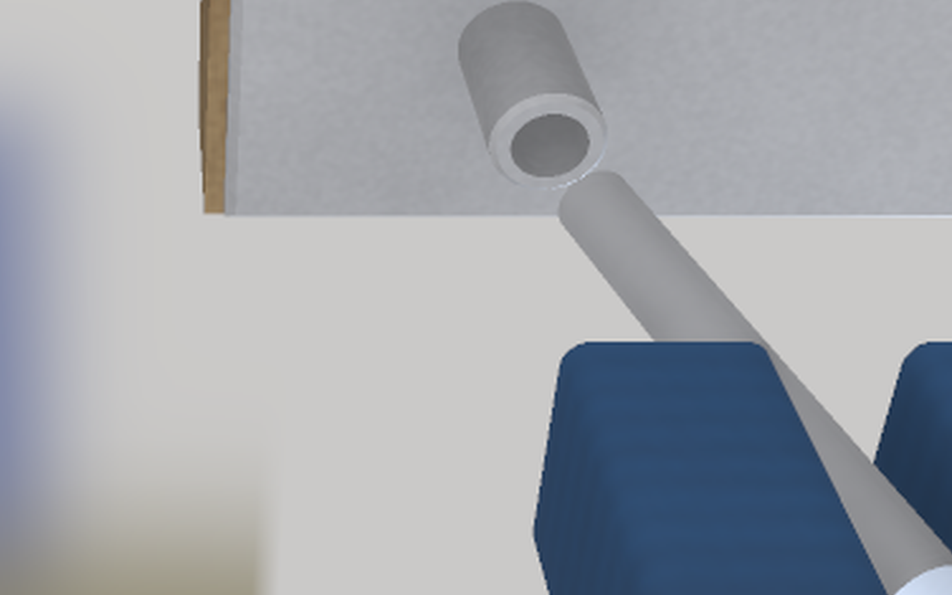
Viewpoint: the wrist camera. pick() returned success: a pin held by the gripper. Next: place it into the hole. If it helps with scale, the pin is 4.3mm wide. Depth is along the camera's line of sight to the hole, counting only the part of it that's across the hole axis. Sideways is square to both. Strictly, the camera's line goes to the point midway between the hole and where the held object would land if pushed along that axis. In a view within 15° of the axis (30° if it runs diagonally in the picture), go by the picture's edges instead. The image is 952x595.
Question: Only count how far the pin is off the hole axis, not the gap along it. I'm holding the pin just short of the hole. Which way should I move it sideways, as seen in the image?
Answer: Left.
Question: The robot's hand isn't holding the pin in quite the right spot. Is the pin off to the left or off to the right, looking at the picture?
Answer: It's off to the right.
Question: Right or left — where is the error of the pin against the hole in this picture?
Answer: Right
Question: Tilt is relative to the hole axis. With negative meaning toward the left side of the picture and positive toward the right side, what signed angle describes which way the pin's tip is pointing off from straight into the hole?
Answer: -14°
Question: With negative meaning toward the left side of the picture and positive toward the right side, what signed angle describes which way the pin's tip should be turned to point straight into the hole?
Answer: +14°
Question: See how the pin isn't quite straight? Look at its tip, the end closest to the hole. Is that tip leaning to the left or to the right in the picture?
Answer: Left
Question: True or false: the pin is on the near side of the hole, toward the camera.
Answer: True
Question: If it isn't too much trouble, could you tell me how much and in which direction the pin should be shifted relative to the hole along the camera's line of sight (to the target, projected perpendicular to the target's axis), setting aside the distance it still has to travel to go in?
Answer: 2 mm away from the camera
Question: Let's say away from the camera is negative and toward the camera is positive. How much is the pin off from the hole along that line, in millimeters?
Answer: +2 mm
